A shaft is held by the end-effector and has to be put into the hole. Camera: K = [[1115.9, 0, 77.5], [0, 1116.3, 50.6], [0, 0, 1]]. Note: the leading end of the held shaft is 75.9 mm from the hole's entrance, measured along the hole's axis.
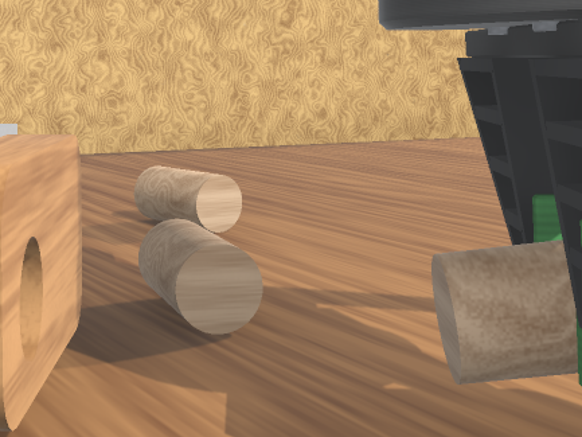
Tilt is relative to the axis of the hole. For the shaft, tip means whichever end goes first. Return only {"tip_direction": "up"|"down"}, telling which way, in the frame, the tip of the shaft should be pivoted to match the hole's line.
{"tip_direction": "up"}
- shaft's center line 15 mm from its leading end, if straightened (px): (532, 320)
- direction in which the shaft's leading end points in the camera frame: [-0.98, 0.14, 0.14]
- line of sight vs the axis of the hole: 79 degrees
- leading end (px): (445, 318)
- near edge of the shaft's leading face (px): (455, 319)
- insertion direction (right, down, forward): [-0.99, 0.01, 0.15]
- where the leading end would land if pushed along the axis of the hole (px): (32, 308)
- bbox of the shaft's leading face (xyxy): [431, 254, 461, 384]
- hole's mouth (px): (31, 299)
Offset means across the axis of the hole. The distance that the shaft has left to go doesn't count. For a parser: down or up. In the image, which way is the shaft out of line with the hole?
down
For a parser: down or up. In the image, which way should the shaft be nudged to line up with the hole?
up
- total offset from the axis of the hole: 2.0 mm
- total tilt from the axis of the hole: 7 degrees
